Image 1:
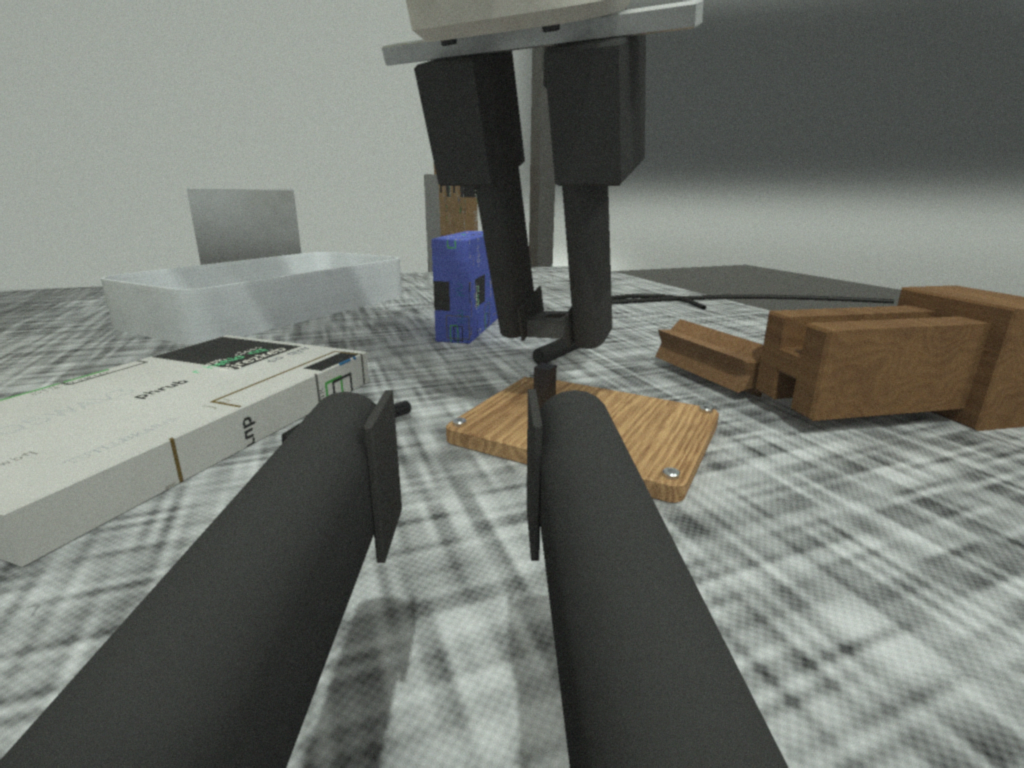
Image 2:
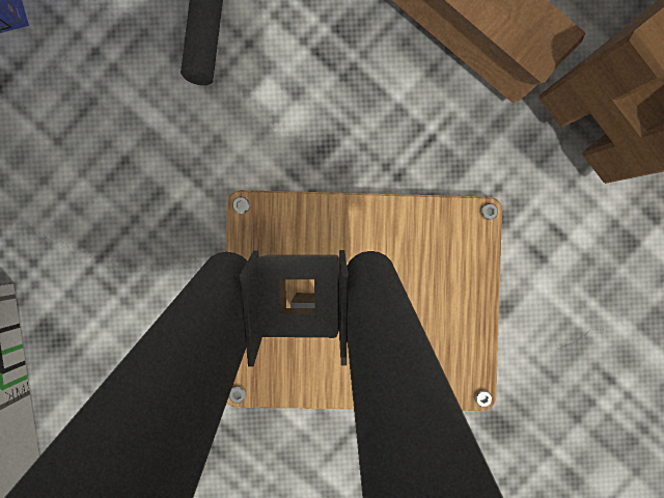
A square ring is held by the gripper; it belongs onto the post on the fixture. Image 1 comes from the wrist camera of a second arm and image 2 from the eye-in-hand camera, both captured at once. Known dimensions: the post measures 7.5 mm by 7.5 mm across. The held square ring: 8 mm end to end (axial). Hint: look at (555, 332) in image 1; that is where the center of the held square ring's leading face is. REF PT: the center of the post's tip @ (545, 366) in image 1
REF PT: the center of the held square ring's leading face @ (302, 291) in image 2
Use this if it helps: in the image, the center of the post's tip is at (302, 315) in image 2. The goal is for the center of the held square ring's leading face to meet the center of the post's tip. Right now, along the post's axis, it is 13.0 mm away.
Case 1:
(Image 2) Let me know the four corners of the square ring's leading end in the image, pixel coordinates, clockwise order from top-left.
(264, 254), (339, 254), (339, 329), (265, 328)
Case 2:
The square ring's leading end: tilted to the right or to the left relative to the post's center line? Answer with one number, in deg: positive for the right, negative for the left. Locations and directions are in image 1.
5
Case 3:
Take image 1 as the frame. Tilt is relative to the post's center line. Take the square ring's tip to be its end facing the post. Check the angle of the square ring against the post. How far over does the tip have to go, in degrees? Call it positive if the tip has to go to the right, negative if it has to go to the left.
-5°
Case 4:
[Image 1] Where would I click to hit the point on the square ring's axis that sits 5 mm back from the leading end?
(555, 321)
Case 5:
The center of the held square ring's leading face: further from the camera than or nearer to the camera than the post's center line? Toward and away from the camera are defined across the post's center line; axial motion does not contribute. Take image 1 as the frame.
Further
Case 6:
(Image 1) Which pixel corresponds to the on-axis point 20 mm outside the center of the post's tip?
(546, 321)
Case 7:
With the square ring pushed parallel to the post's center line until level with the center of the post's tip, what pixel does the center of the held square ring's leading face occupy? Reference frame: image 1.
(554, 361)
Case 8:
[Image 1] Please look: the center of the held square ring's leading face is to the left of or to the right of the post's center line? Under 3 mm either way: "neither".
Right
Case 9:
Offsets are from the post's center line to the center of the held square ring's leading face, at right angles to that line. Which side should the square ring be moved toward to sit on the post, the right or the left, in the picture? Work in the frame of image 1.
left
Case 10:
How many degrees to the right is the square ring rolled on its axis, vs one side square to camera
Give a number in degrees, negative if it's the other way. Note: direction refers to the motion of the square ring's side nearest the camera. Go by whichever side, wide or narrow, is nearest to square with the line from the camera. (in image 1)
-24
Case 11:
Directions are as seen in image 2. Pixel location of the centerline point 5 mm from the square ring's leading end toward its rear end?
(298, 295)
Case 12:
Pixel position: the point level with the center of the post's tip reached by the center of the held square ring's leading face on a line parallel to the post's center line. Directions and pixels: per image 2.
(305, 285)
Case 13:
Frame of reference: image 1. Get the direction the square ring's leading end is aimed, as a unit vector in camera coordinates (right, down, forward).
[0.08, 0.95, 0.31]
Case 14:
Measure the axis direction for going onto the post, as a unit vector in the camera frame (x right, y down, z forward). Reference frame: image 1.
[-0.01, 0.94, 0.34]
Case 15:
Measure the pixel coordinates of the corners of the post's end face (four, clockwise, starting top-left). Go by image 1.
(533, 367), (541, 362), (556, 365), (549, 369)
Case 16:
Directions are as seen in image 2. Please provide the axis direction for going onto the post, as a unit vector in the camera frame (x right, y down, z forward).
[-0.02, -0.02, 1.00]
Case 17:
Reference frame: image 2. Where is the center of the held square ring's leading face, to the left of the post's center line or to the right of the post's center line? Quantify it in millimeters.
Right, 0.7 mm
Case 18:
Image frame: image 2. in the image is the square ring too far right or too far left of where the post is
too far right
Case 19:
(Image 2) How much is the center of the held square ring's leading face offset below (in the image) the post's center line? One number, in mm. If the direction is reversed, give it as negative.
-8.9
